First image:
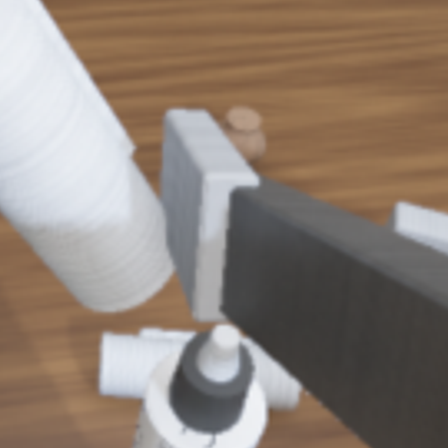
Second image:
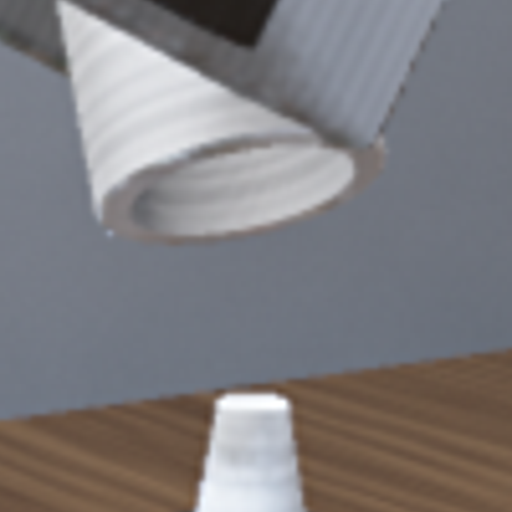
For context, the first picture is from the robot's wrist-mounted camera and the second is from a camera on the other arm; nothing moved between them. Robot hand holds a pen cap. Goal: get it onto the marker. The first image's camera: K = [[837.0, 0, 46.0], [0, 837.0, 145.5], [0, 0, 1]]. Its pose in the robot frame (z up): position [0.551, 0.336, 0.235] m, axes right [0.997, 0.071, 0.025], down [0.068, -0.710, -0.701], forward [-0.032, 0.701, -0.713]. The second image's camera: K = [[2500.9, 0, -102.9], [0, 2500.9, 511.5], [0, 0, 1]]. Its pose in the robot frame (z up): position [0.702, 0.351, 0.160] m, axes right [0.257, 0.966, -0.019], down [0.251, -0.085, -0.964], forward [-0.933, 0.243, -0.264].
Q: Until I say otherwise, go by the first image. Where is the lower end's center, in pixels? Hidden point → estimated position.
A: (123, 258)

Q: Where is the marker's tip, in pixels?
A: (226, 336)

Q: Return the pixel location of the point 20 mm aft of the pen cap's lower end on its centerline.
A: (58, 173)

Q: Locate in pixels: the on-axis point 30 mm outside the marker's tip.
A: (269, 203)

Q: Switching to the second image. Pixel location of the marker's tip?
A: (253, 403)

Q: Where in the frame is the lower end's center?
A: (241, 192)

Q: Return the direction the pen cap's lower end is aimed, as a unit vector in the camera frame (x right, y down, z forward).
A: [0.15, 0.96, -0.24]

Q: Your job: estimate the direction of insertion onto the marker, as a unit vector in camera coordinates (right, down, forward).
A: [0.02, 0.96, 0.26]

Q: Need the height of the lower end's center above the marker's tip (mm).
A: 9.3

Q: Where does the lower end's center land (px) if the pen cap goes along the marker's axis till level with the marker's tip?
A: (239, 341)

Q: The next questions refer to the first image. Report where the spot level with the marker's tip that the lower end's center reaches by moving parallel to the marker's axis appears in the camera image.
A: (117, 295)

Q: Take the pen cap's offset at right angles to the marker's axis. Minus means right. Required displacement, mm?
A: -16.9 mm

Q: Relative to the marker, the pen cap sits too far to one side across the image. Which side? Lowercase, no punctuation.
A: left

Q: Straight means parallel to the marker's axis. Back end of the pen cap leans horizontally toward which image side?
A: Left

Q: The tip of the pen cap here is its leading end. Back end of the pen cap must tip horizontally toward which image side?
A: Right

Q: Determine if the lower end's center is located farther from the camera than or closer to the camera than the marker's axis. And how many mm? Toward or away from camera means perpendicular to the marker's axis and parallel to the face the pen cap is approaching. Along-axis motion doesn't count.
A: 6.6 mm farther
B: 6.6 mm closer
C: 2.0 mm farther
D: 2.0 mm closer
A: C

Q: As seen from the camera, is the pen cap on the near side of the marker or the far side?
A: far
